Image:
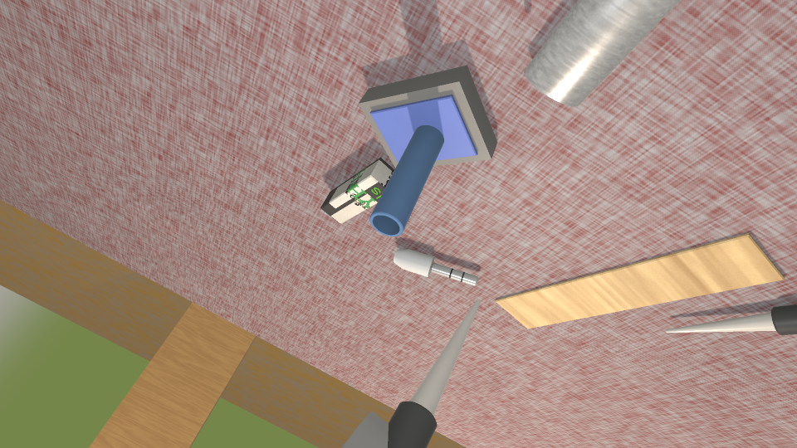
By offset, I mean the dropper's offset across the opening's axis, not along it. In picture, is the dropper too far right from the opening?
Yes
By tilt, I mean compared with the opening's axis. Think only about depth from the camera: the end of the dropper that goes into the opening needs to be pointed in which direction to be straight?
Toward the camera
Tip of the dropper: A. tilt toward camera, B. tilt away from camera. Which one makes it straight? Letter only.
A
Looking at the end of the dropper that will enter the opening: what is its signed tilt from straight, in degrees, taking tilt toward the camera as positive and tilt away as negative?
-5°
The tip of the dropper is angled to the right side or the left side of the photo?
It is angled to the right side.
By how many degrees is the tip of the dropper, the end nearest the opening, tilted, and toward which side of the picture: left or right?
9° to the right
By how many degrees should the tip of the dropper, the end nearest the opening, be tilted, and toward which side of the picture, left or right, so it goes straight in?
9° to the left
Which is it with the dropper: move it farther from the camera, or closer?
Move it closer to the camera, 11 mm.
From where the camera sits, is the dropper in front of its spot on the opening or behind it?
behind
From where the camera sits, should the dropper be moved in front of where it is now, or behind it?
in front
